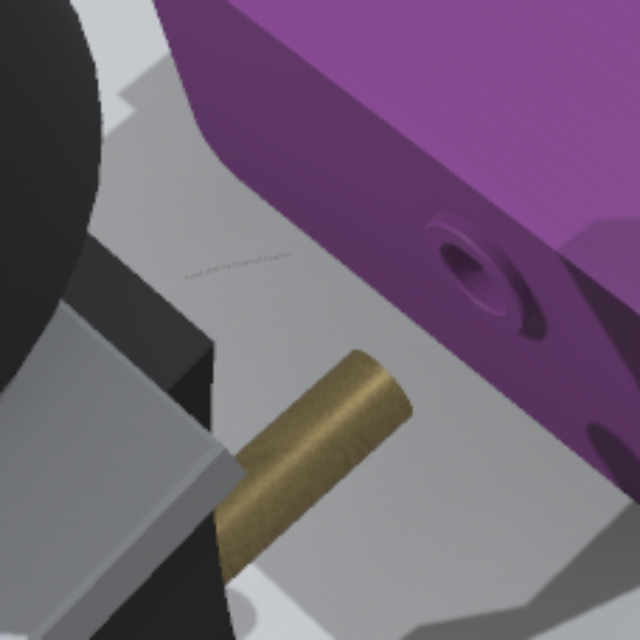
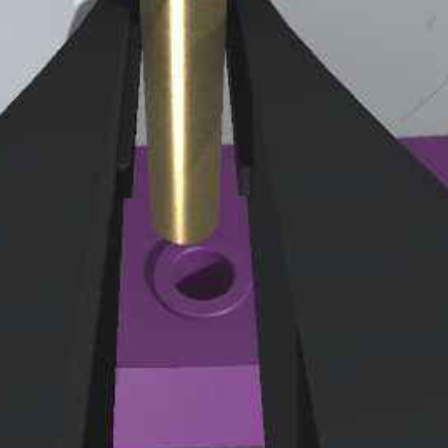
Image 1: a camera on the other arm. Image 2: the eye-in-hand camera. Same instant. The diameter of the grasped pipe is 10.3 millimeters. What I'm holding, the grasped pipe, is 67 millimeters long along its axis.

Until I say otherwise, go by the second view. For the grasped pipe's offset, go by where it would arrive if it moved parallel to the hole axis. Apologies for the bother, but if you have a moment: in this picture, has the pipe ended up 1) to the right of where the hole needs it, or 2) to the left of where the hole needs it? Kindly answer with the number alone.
2

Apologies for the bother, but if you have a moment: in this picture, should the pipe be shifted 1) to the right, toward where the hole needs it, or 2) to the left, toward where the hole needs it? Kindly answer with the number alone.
1

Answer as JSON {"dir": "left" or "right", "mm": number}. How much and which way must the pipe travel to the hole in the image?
{"dir": "right", "mm": 2.9}

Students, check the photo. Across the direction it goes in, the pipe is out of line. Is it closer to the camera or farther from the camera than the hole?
Closer

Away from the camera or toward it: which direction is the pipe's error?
Toward the camera.
